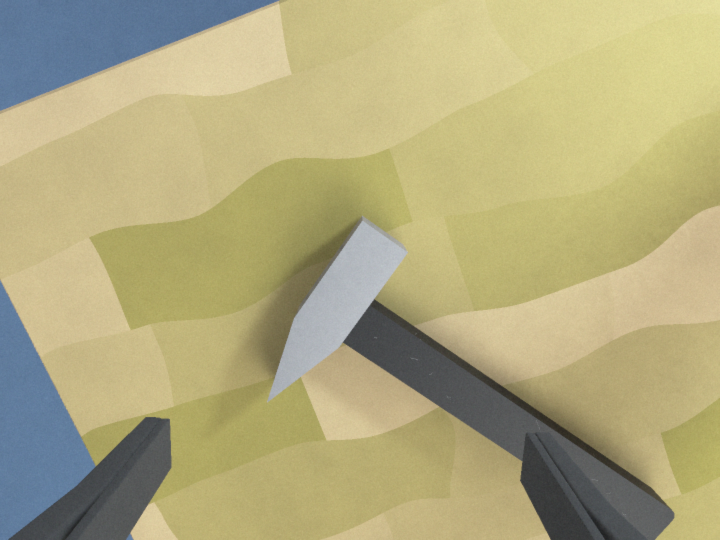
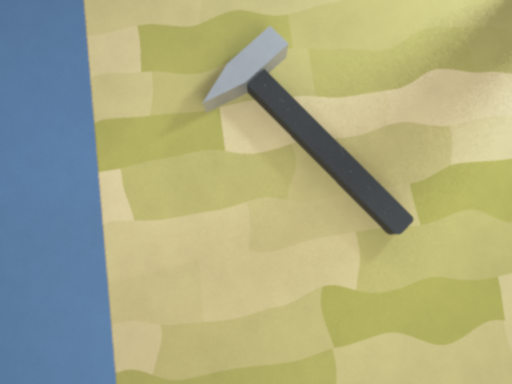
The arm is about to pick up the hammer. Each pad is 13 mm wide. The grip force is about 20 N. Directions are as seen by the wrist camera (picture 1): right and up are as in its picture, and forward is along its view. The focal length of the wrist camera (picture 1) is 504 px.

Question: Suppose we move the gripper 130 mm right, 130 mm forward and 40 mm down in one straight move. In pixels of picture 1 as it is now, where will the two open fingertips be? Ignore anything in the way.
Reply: (525, 433) and (696, 439)

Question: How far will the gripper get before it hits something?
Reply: All the way
